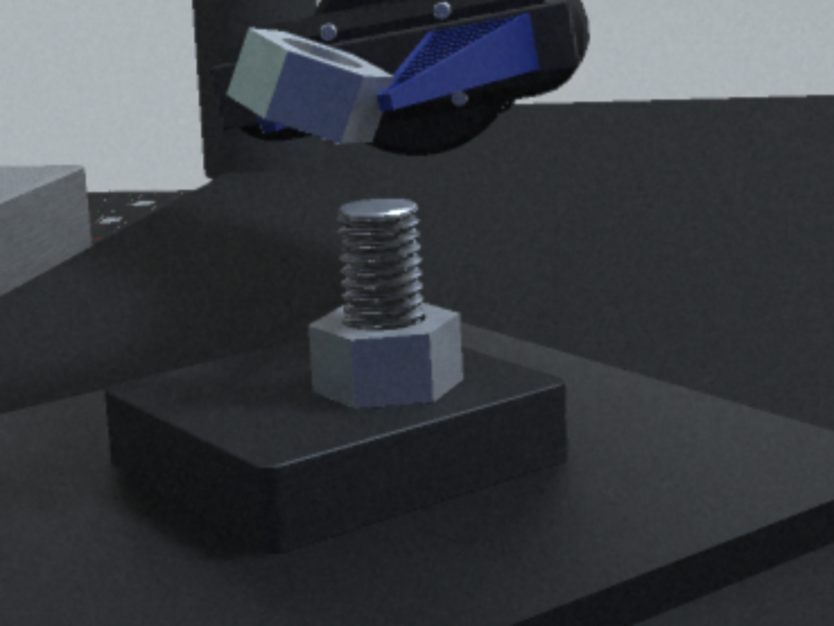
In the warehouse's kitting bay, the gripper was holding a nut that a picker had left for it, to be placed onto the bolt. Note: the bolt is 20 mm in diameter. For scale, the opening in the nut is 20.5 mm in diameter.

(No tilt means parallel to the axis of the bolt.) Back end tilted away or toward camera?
toward

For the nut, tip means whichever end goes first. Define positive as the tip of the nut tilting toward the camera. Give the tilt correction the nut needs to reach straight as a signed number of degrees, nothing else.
2.1

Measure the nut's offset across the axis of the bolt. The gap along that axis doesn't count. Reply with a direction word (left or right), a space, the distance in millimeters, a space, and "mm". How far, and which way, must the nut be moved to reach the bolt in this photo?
right 17.3 mm

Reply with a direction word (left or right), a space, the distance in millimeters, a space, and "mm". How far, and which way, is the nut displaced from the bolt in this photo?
left 17.3 mm

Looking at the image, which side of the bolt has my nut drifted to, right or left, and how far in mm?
Left, 17.3 mm

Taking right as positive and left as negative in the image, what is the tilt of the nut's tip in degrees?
-22.8°
